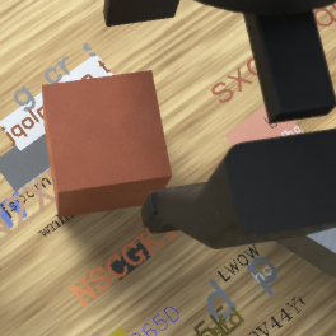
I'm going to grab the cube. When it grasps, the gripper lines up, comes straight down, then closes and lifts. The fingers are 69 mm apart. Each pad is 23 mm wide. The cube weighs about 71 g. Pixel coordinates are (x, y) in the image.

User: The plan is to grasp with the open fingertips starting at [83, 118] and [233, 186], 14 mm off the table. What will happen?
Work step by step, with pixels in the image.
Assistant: Way in: a finger hits the cube at [57, 111].
Answer: A finger hits the cube on the way in.
